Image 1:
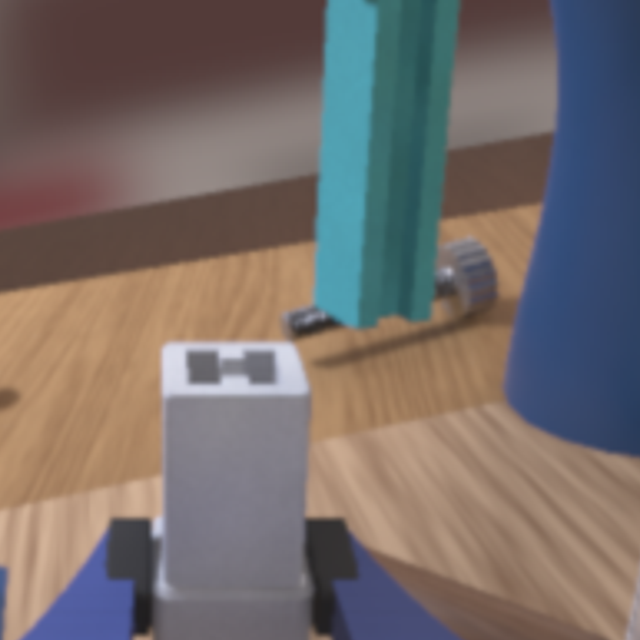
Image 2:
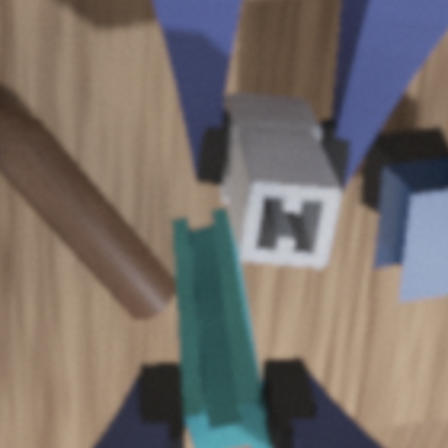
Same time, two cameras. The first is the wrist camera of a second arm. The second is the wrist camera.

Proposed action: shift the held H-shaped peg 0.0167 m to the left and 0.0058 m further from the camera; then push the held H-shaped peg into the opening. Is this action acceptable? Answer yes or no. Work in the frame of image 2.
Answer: No. That move goes the wrong way. Twist the held H-shaped peg 21.0 degrees clockwise, as seen from its rear end. Shift the held H-shaped peg 0.0167 m to the right and 0.0058 m further from the camera. Then push it straight in.
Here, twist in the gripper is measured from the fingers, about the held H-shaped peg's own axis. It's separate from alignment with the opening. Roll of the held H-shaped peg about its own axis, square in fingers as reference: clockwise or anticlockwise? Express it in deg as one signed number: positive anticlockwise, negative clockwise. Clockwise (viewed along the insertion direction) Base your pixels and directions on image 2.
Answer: 13.3
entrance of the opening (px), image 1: [233, 366]
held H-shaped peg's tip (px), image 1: [370, 314]
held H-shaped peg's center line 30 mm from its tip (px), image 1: [386, 76]
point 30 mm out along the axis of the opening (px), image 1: [238, 138]
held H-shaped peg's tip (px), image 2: [205, 235]
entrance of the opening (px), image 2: [289, 225]
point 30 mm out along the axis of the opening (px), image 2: [314, 307]
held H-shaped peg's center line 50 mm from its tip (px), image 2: [226, 410]
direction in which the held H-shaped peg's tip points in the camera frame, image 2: [-0.02, -0.44, 0.90]
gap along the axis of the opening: 0.0074 m
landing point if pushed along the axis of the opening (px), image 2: [203, 218]
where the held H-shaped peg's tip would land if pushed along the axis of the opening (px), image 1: [367, 366]
